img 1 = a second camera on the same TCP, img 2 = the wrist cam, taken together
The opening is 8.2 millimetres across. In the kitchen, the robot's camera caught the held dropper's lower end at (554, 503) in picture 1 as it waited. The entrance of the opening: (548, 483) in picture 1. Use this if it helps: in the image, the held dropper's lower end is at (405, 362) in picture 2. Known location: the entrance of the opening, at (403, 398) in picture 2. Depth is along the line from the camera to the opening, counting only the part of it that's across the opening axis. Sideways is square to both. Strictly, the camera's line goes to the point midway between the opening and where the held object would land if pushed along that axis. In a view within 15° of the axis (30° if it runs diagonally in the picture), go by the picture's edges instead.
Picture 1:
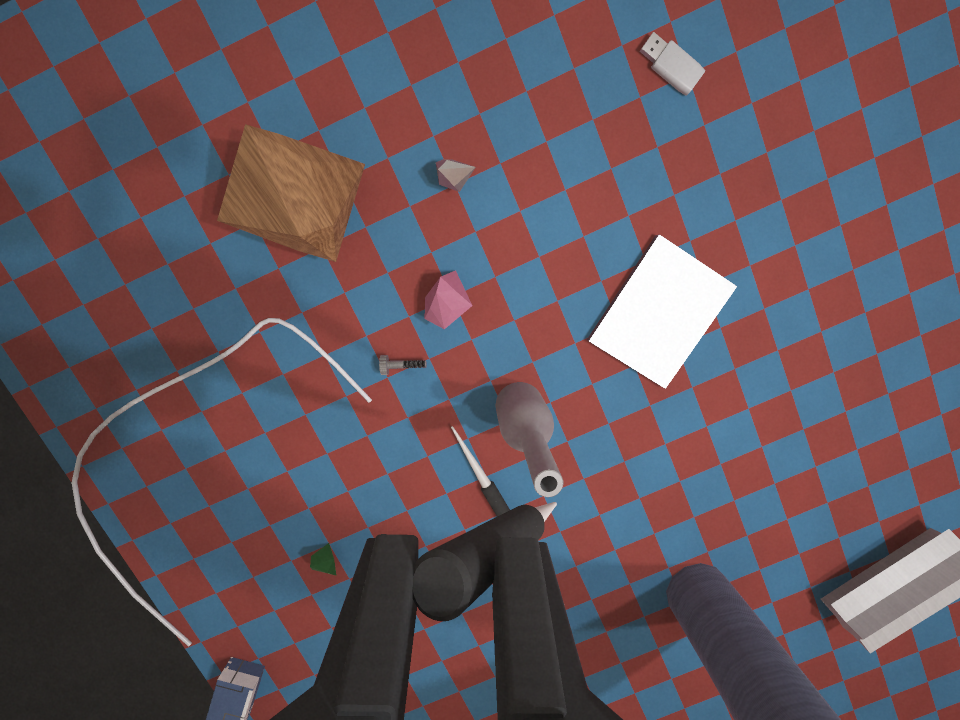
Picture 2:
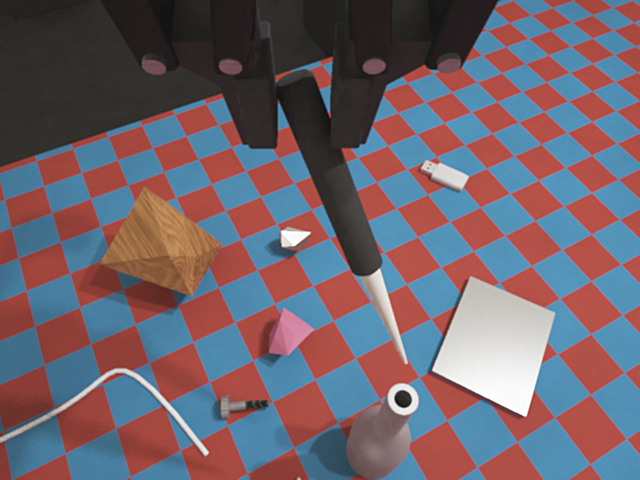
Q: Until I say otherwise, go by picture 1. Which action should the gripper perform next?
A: Tilt the held dropper's rear end 11 degrees right and 27 degrees away from the camera, pivoting on its leading end. Move the held dropper 7.0 mm away from the camera. Then push it straight in.
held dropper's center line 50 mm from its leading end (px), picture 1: (528, 522)
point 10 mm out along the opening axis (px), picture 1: (552, 494)
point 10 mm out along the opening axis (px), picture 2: (406, 392)
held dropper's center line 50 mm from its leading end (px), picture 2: (369, 273)
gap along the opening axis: 30.7 mm
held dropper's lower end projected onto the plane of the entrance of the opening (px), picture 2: (394, 384)
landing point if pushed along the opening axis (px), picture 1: (543, 471)
